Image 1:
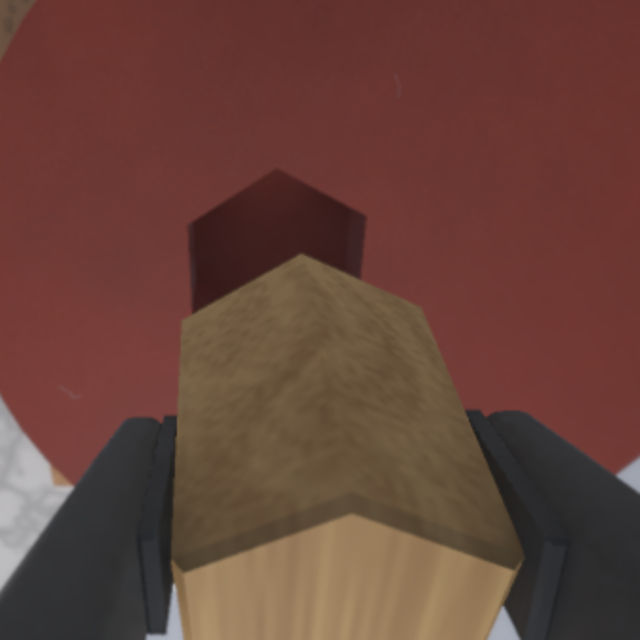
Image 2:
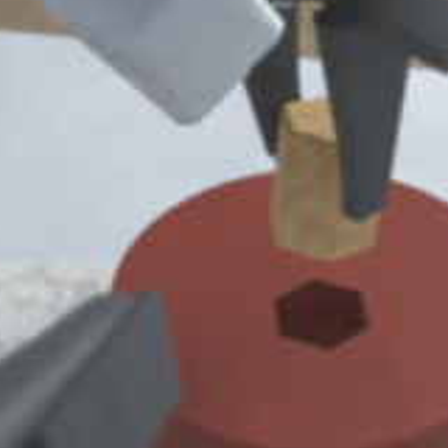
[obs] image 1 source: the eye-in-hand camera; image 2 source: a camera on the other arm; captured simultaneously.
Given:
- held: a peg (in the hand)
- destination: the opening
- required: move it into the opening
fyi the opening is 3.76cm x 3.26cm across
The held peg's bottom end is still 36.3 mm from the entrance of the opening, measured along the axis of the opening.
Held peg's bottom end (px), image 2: [320, 233]
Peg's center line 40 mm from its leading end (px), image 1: [334, 605]
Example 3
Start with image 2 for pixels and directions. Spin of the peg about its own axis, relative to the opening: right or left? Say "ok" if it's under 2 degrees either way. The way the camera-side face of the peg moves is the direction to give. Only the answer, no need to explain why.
ok
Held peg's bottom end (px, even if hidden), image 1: [295, 361]
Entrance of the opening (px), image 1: [274, 268]
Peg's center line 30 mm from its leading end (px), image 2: [332, 153]
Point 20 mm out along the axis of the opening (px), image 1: [281, 314]
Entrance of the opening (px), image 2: [321, 313]
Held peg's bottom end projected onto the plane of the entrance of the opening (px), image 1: [279, 267]
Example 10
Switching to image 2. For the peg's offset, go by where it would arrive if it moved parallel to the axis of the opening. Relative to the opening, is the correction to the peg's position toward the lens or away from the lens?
Toward the lens
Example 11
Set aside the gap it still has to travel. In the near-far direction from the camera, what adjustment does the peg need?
Move it nearer the camera.
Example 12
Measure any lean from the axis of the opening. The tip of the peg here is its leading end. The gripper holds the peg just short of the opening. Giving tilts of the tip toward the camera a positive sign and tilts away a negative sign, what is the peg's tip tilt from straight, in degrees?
+7°
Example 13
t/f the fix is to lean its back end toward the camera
true
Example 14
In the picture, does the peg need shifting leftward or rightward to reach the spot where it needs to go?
It needs shifting rightward.
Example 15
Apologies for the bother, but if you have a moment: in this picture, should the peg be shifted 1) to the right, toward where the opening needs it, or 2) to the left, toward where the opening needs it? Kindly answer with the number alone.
1
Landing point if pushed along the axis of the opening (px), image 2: [319, 311]
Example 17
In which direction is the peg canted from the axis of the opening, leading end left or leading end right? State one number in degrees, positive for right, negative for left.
-6
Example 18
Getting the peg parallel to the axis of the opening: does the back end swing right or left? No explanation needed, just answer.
Left
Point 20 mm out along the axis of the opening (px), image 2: [322, 271]
